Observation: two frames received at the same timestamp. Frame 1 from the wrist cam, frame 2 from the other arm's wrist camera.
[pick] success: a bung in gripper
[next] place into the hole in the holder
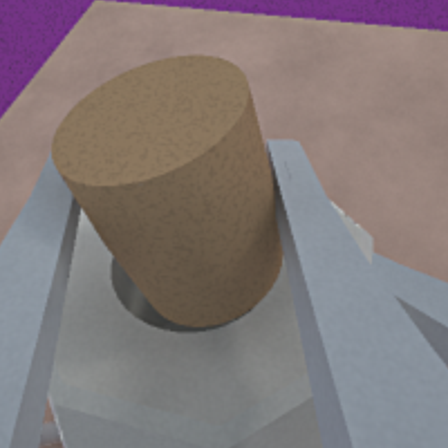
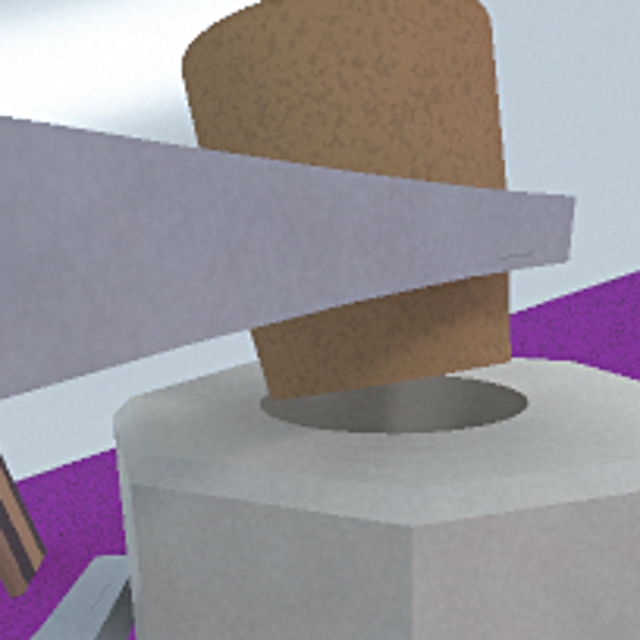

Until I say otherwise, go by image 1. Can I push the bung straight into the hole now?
Not yet. Tilt the bung's back end 14° right, pivoting on its leading end. Shift the bung 0.38 cm left and 0.37 cm away from the camera. Then guide it straight in.
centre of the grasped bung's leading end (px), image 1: (212,261)
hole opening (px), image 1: (191,260)
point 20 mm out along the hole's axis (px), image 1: (183,177)
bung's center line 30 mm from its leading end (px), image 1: (157,132)
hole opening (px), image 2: (394,398)
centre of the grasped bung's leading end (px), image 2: (391,380)
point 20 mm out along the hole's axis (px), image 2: (393,219)
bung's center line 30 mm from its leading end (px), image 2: (344,97)
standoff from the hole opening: 0.32 cm
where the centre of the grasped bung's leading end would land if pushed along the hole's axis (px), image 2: (391,409)
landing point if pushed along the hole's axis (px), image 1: (213,274)

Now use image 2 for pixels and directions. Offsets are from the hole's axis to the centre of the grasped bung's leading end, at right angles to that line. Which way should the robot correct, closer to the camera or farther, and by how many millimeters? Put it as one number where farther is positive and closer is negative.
+5.2 mm

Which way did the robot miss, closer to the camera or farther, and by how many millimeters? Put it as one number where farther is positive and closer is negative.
-5.2 mm
